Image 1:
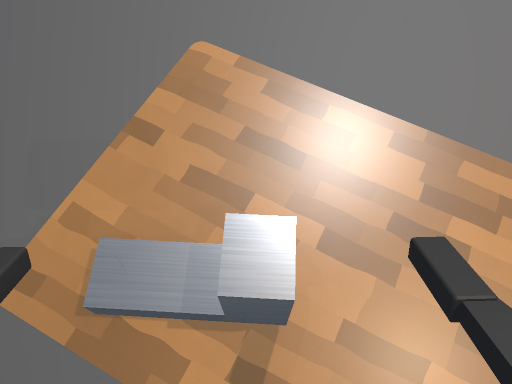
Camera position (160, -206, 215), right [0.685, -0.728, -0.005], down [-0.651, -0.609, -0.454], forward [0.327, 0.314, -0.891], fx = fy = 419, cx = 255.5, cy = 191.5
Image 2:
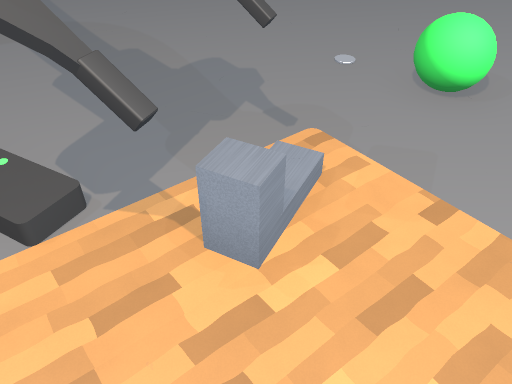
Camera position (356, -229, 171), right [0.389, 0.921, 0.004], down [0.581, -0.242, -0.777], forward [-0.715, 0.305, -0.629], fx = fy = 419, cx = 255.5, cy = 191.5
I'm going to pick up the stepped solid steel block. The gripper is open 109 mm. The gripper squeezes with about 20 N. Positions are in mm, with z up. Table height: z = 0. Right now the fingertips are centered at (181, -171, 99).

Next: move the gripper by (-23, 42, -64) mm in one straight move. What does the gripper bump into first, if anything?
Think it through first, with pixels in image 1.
Path of the gripper's tip: (219, 252) to (127, 273)
Height above the table: 99 mm to 35 mm
After 52 mm, a finger hits the stepped solid steel block at (295, 273).
Answer: The stepped solid steel block

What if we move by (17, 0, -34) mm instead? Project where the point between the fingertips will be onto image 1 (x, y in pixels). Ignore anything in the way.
(260, 249)

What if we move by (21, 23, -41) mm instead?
(224, 212)

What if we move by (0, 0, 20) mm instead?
(213, 226)
